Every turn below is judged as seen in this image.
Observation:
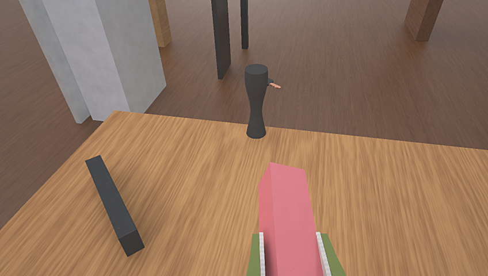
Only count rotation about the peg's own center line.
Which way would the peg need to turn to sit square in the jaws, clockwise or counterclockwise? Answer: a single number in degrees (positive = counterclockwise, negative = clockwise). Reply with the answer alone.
18

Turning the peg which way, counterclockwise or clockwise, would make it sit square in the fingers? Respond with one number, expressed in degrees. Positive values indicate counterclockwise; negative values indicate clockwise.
18
